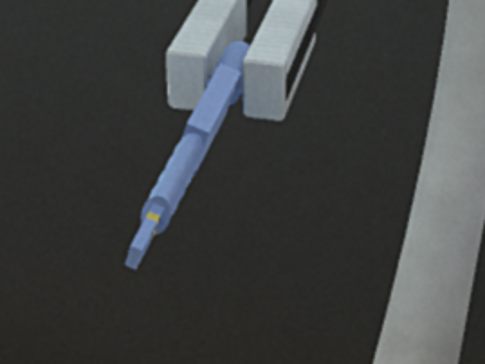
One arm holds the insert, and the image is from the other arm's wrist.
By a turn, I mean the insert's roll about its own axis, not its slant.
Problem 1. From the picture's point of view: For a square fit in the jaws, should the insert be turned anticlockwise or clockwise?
anticlockwise

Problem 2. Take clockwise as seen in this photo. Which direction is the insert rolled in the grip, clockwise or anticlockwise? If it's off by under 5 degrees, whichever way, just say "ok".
clockwise
